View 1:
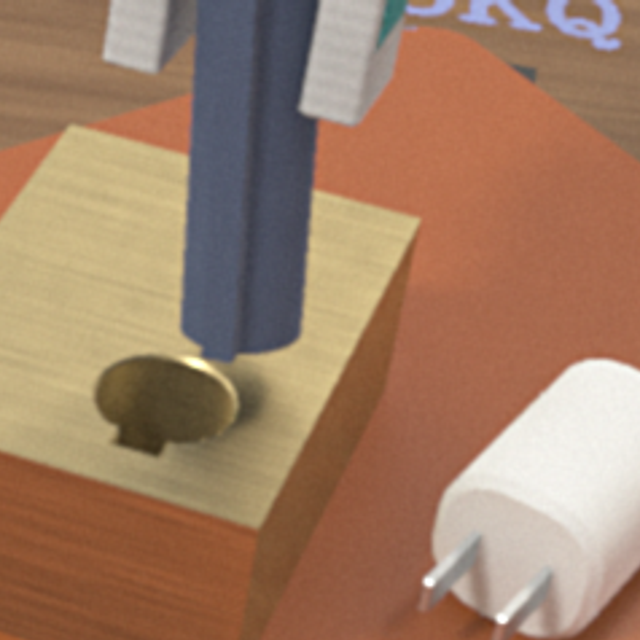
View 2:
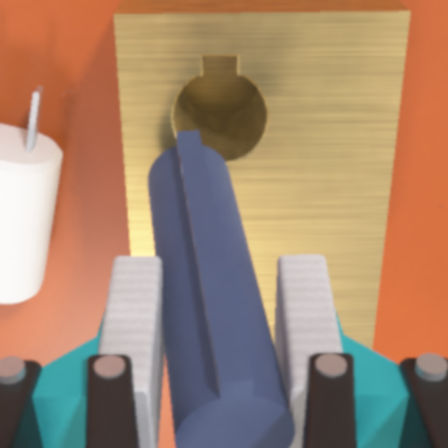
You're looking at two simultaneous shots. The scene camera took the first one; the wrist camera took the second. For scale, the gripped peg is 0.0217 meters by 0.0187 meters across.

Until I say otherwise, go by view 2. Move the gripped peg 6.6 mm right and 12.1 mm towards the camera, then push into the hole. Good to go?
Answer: Not yet. Swing the gripped peg's rear end 7 degrees left and 9 degrees towards the camera, pivoting on its tip. Then make that move, and push it straight in.
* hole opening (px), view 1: (165, 398)
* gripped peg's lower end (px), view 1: (240, 327)
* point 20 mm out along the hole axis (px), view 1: (179, 291)
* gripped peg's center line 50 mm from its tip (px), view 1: (262, 10)
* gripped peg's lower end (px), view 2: (188, 180)
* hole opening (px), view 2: (220, 118)
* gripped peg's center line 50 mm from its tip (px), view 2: (215, 326)
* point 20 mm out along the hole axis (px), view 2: (220, 149)
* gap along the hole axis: 7.9 mm
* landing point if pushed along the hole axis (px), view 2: (189, 167)
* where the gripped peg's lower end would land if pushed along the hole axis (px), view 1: (234, 369)
